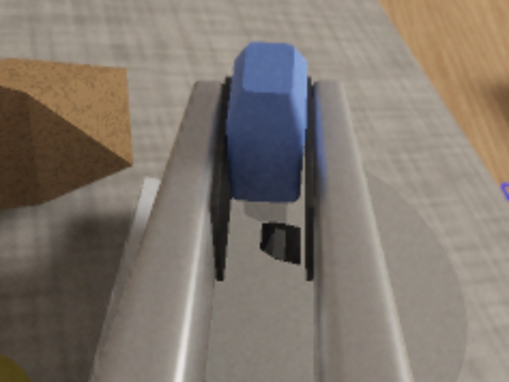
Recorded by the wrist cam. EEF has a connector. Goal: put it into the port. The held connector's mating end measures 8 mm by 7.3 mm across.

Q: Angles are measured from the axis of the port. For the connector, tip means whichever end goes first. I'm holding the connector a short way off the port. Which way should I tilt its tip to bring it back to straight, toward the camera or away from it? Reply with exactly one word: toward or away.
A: toward
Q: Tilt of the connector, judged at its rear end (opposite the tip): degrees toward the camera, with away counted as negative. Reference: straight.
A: 16°
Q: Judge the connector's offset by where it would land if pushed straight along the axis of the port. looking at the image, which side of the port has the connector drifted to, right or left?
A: left
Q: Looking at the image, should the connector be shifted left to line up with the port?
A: No
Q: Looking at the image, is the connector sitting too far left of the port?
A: Yes
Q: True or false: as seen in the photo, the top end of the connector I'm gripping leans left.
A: True
